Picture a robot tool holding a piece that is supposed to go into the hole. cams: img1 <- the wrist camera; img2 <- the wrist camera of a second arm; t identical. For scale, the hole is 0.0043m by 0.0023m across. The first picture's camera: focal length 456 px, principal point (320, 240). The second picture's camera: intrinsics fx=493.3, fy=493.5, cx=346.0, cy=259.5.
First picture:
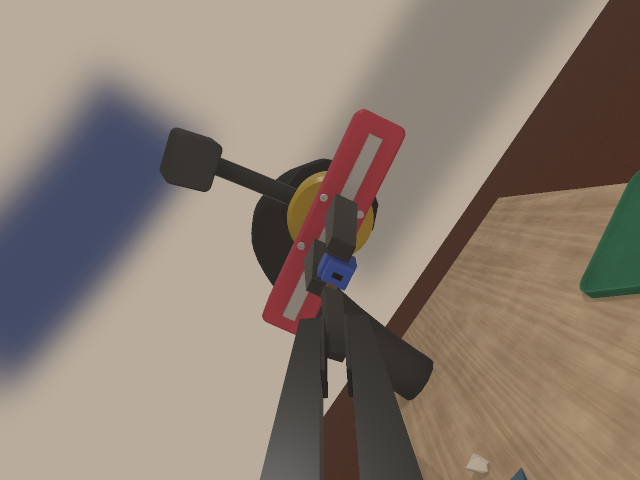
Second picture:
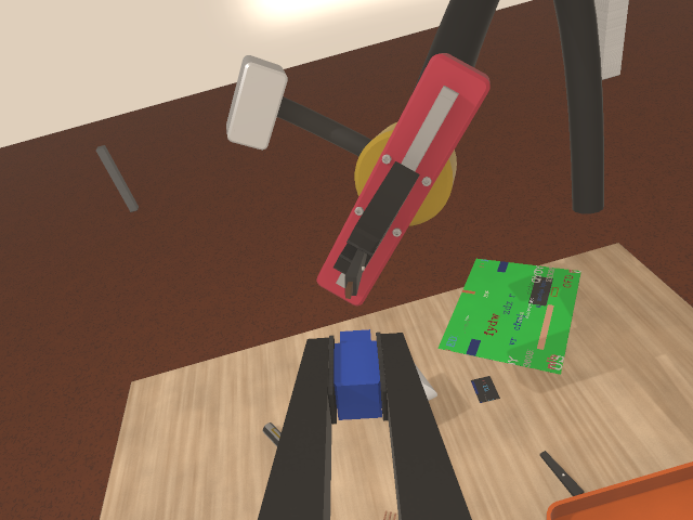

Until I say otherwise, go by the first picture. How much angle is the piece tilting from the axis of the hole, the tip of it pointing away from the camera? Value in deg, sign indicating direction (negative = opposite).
-12

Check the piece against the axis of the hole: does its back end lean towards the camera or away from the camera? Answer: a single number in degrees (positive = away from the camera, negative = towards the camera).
+12

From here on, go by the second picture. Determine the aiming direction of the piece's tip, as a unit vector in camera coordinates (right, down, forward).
[-0.17, 0.41, -0.90]

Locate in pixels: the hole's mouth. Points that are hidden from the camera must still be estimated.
(356, 343)

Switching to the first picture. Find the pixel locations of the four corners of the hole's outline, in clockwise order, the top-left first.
(333, 272), (342, 276), (340, 281), (331, 277)

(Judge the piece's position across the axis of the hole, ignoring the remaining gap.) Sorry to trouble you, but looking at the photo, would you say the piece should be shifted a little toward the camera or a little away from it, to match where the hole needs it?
away

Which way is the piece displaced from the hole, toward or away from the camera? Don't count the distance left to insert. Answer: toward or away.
toward

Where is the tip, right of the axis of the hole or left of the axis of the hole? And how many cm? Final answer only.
left, 0.27 cm

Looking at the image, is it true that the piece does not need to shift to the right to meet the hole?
No

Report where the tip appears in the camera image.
(331, 285)

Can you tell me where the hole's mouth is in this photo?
(337, 276)

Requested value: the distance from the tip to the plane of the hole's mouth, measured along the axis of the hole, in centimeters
2.16 cm

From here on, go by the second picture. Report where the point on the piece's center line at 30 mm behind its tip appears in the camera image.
(360, 258)

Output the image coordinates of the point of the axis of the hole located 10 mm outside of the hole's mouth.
(355, 323)

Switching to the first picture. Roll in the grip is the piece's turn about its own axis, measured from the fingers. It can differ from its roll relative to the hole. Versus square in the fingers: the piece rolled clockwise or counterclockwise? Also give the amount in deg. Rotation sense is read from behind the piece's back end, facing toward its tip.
clockwise, 26°

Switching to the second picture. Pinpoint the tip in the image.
(347, 294)

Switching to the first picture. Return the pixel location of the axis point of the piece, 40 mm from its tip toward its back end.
(336, 351)

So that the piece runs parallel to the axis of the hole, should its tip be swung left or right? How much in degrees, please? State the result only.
right, 2°

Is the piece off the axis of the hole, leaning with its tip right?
no

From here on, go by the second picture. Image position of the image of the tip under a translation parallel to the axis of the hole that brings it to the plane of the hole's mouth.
(348, 334)

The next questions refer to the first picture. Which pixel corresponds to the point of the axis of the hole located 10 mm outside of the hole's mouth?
(337, 284)

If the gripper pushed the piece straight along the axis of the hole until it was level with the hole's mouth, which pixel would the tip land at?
(330, 268)

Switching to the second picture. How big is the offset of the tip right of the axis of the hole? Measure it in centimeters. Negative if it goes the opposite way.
-0.22

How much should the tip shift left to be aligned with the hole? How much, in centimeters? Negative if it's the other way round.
-0.22
